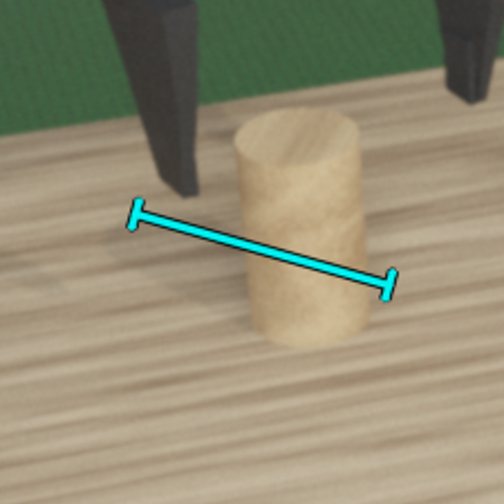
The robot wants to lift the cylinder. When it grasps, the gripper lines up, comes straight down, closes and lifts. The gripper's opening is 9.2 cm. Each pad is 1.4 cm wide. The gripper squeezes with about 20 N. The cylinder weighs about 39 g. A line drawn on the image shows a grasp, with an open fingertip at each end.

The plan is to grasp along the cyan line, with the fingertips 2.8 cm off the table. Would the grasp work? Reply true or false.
true
